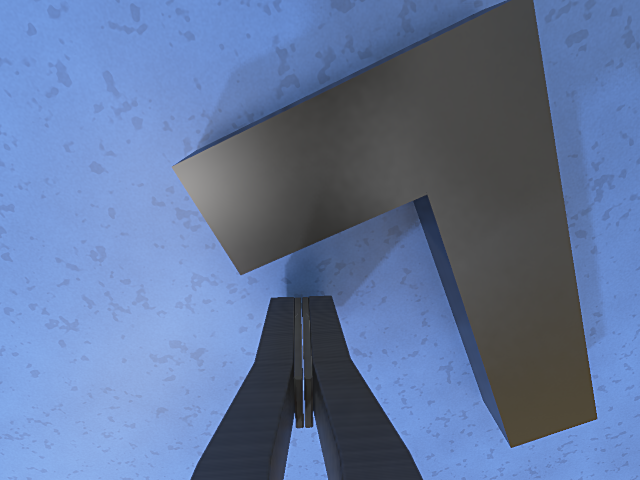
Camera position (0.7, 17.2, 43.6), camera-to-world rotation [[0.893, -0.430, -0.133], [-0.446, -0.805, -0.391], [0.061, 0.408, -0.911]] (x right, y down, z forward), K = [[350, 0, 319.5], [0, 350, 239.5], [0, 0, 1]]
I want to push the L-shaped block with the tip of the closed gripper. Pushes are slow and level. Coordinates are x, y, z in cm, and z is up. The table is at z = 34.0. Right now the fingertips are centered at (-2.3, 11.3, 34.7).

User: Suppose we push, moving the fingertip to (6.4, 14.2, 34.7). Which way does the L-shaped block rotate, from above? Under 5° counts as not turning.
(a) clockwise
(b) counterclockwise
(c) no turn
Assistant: a

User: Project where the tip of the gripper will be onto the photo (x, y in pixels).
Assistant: (566, 87)
